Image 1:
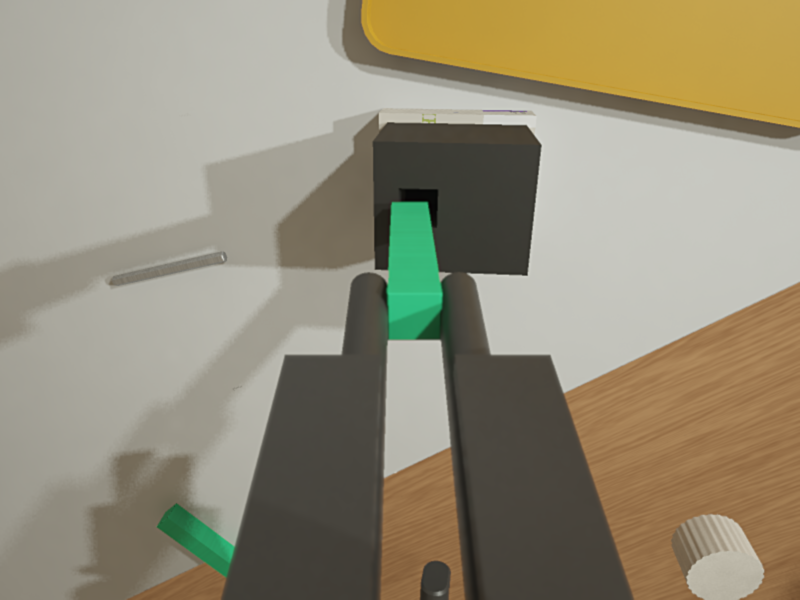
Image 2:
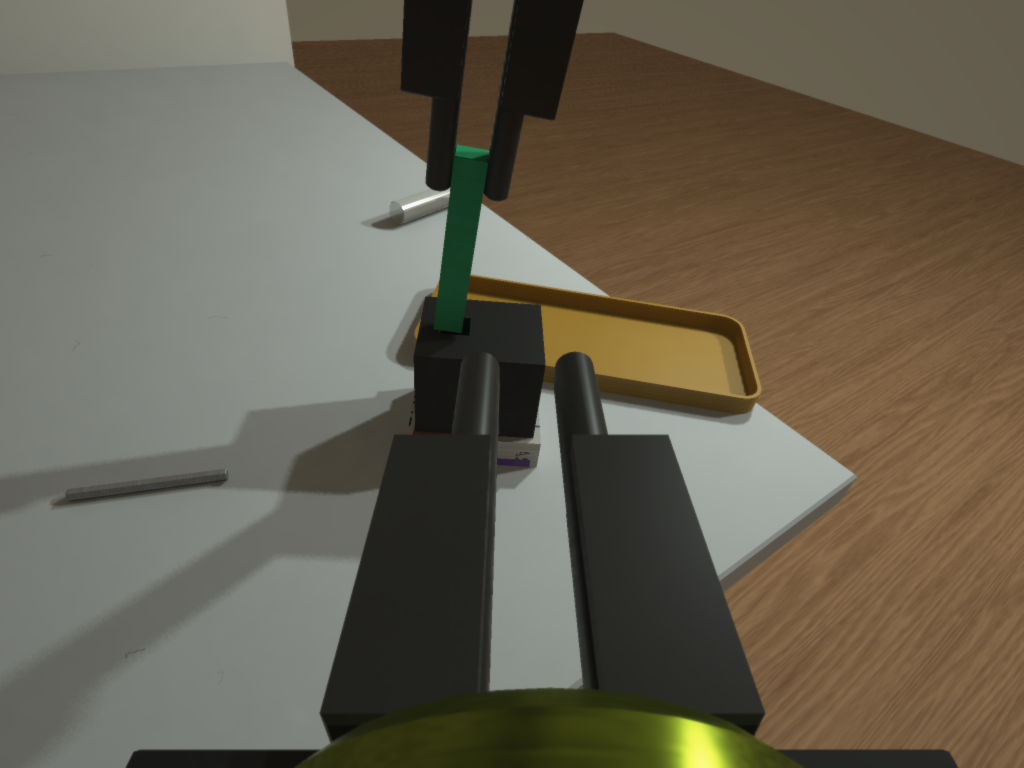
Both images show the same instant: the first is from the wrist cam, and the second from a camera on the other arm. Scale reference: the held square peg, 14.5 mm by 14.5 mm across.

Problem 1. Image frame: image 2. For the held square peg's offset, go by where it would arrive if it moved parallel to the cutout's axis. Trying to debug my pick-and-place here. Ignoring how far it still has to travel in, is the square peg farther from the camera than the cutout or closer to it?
Closer
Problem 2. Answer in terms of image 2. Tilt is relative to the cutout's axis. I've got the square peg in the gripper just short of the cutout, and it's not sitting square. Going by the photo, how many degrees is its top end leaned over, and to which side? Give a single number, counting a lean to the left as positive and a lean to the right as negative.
-5°
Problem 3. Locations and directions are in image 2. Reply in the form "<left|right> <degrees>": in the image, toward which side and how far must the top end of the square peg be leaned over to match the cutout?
left 5
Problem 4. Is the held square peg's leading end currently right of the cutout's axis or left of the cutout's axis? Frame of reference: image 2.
left
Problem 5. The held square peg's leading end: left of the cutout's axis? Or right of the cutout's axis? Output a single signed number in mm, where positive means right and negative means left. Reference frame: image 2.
-3.4
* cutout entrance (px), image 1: [418, 208]
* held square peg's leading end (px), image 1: [409, 219]
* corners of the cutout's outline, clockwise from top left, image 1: [398, 188], [438, 189], [437, 227], [398, 226]
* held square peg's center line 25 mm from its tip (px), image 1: [410, 239]
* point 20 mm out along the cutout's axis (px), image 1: [414, 222]
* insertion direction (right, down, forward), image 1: [0.09, -0.42, 0.90]
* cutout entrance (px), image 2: [454, 325]
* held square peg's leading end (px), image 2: [448, 323]
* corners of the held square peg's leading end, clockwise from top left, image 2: [435, 313], [462, 317], [461, 333], [433, 329]
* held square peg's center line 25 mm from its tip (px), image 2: [454, 282]
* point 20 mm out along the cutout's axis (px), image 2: [455, 294]
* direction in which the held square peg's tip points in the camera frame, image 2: [-0.18, 0.75, 0.63]
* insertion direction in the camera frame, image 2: [-0.09, 0.76, 0.64]
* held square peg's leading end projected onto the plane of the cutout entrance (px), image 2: [448, 329]
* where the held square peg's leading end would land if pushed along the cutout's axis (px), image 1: [410, 216]
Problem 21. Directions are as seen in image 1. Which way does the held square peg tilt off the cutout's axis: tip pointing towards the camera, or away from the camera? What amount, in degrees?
1° away
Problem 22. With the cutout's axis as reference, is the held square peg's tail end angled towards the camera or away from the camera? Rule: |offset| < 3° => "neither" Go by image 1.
neither
